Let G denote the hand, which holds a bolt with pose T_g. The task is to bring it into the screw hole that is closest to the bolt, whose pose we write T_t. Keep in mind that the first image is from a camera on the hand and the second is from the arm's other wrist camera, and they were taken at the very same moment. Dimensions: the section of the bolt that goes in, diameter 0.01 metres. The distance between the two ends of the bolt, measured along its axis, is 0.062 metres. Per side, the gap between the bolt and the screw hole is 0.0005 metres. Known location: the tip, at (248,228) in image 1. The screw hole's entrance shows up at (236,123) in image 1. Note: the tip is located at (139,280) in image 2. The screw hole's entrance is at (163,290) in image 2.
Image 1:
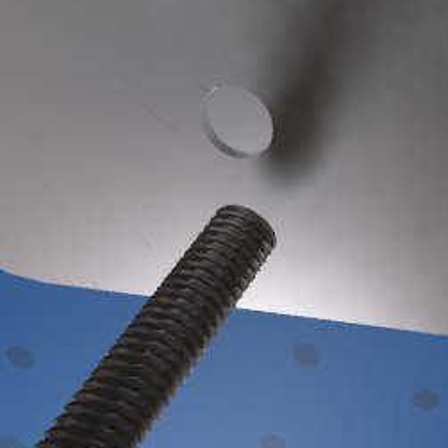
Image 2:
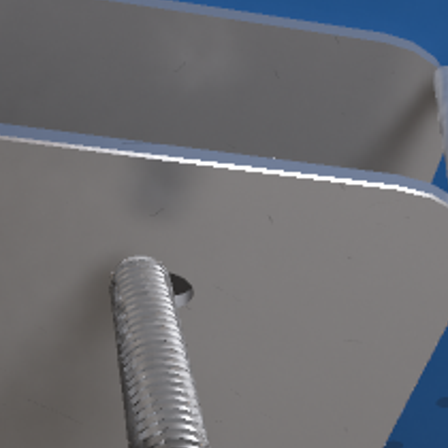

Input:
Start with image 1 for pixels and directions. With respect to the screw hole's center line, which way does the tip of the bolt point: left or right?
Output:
right
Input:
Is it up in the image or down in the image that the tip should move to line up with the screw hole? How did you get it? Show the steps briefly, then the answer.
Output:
Tip at (248,228), screw hole at (236,123)
Gap along the axis ≈ 8.5 mm
Pushed straight in, it lands at (264,208)
Its miss has a component of 87.3 px down in the image
Scale that way ≈ 6.41 px/mm
Offset = 87.3 / 6.41 = 13.6 mm
Answer: up
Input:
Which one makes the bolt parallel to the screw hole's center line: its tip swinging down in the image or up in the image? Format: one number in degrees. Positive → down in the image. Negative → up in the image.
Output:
18
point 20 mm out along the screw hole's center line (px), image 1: (186,163)
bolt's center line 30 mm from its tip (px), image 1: (140,377)
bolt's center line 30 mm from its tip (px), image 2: (160,394)
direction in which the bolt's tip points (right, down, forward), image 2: [-0.26, -0.53, 0.81]
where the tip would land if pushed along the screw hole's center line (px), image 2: (145,241)
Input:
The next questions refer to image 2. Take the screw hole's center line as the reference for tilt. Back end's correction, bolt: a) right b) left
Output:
b
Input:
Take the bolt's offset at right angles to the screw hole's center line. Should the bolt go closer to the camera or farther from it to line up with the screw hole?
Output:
Farther
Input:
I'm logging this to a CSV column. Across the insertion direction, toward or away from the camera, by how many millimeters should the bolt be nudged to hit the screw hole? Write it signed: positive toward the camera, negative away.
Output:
-13.0
